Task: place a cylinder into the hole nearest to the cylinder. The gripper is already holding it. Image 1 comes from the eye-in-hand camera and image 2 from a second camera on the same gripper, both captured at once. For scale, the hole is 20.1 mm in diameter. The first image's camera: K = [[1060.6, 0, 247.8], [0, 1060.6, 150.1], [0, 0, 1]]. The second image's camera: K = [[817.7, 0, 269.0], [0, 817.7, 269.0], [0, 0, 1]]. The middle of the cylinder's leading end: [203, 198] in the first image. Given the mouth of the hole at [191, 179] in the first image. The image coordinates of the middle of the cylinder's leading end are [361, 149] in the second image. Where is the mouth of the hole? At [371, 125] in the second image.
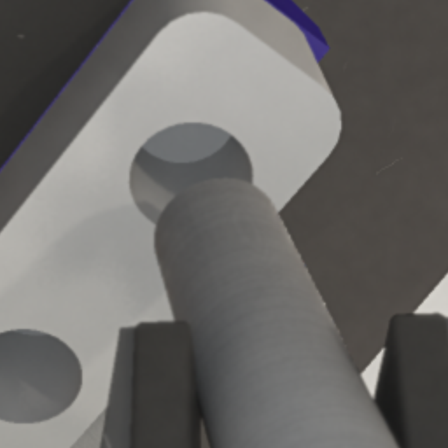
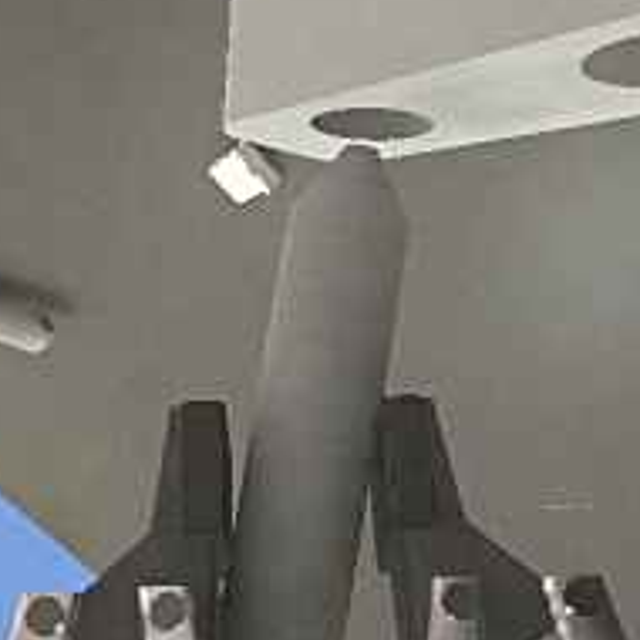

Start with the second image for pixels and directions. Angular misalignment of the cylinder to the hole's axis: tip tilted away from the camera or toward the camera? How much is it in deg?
2° away

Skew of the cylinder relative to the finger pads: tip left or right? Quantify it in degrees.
12° right

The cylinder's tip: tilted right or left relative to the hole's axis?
right

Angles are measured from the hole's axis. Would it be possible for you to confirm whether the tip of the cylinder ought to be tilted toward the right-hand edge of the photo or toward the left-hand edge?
It ought to be tilted toward the left-hand edge.

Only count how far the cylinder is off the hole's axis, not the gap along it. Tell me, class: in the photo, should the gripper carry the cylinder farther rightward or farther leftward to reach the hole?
It should carry it farther rightward.

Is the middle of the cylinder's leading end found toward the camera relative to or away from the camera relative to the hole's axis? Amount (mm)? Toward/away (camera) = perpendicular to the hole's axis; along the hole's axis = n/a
1.6 mm toward

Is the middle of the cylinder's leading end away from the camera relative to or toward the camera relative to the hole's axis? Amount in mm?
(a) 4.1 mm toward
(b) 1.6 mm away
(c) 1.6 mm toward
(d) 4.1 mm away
c
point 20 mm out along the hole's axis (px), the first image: [199, 240]
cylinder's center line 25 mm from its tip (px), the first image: [236, 284]
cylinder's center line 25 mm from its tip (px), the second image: [335, 303]
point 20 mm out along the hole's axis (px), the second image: [365, 248]
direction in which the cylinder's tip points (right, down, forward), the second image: [0.17, -0.98, 0.11]
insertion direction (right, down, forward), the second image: [0.06, -0.99, 0.08]
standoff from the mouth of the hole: 4.3 mm
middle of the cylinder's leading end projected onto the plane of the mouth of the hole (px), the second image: [363, 122]
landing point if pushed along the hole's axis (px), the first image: [201, 186]
